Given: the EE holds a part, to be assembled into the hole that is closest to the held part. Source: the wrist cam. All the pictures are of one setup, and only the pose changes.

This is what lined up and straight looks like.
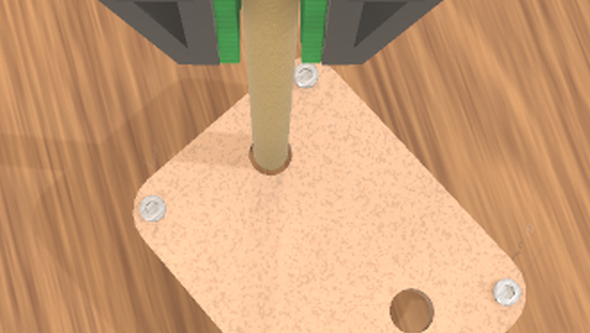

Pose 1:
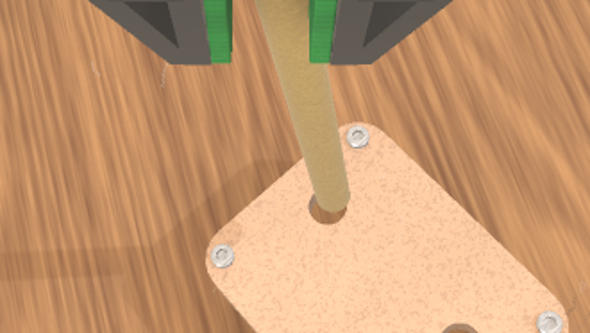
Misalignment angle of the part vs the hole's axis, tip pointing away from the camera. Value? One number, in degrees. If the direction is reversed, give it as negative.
6
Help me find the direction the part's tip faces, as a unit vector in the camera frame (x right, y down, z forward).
[0.11, 0.35, 0.93]

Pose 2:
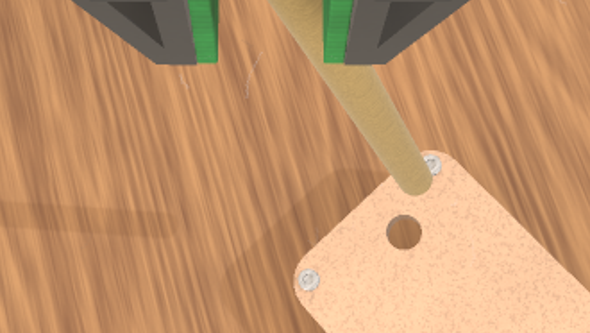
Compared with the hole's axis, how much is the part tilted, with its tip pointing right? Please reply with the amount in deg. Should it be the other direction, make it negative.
3
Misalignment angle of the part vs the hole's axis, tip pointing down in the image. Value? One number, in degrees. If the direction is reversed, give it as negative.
0
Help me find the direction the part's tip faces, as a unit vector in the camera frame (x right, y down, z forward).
[0.25, 0.32, 0.91]

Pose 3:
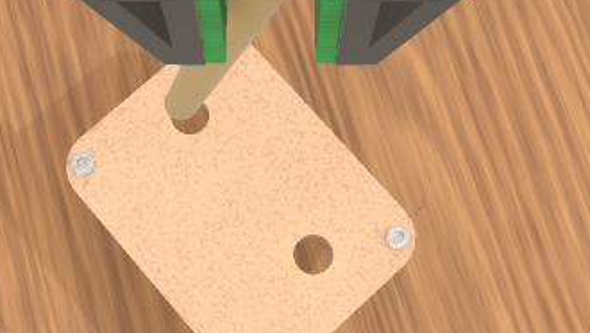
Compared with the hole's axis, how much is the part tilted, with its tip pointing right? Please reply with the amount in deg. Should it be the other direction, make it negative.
-9
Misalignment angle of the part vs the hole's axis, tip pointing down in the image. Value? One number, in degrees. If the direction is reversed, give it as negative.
-6
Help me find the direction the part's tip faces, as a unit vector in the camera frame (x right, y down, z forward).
[-0.16, 0.17, 0.97]

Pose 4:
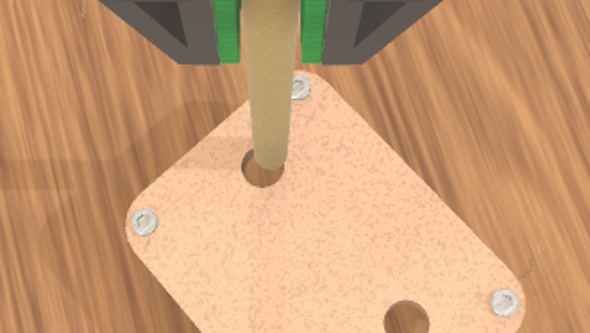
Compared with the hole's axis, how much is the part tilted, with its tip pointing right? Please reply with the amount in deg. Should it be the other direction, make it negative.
-3
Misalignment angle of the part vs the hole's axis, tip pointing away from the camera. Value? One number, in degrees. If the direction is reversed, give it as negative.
6
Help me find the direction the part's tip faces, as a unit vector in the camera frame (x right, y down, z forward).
[0.00, 0.27, 0.96]

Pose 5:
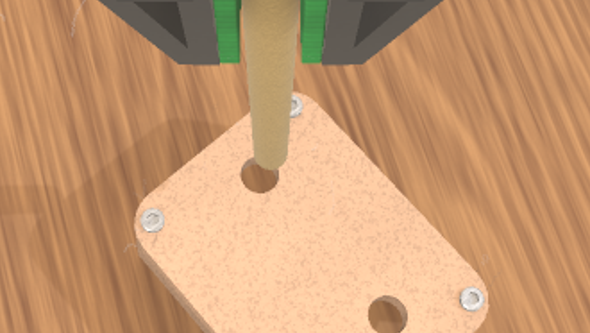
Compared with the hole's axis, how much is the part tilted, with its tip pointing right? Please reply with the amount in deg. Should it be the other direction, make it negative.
3
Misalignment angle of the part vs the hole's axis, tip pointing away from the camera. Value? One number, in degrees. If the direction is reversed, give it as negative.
9
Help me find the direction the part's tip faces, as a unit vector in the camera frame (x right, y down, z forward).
[0.00, 0.27, 0.96]

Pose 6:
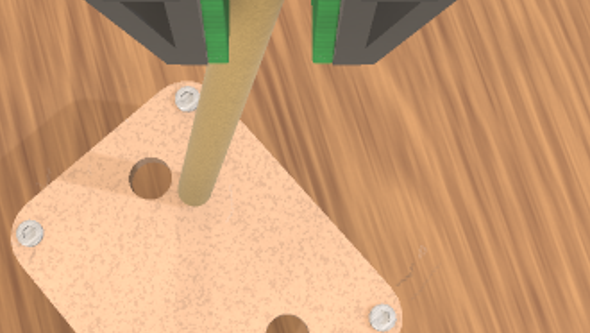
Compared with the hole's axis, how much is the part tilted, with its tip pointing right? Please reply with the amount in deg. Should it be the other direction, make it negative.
-8
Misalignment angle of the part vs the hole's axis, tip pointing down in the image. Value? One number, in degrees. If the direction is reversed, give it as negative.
4
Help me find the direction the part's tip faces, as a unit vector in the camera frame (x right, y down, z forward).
[-0.13, 0.34, 0.93]
